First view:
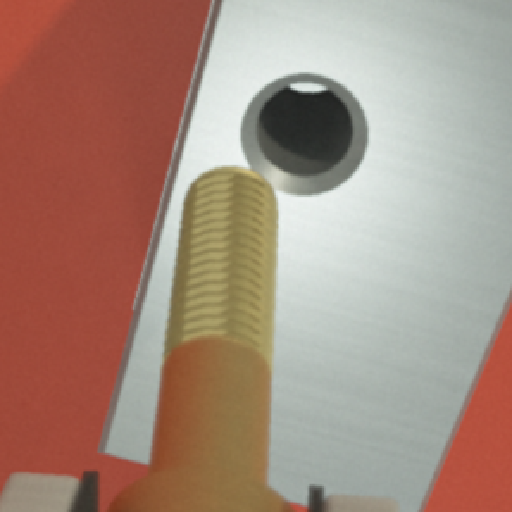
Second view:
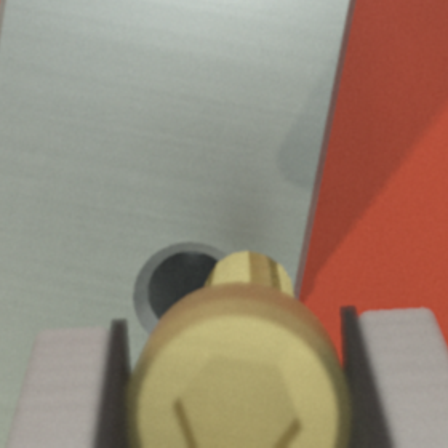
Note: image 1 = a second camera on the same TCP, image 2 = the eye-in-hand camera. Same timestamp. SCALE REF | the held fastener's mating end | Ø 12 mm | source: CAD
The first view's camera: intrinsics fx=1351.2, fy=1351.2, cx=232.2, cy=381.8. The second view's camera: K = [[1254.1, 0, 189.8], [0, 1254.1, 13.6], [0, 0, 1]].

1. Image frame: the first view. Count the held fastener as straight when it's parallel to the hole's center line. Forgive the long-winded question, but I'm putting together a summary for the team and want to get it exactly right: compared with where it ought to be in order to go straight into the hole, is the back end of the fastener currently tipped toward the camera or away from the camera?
Away

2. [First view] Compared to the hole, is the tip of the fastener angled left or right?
Left.

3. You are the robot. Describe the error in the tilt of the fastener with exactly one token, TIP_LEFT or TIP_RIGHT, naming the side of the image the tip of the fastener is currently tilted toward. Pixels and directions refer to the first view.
TIP_LEFT

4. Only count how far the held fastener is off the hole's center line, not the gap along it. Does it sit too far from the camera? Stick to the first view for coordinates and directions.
Yes.

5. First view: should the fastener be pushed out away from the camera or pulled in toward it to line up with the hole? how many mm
pulled in toward the camera, 5.3 mm

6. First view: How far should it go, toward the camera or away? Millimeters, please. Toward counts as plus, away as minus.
+5.3 mm

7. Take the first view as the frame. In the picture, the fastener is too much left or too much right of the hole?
Too much left

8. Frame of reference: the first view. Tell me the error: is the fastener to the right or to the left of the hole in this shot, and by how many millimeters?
To the left, 7.9 millimeters

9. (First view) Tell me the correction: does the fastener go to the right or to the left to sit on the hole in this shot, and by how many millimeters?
To the right, 7.9 millimeters
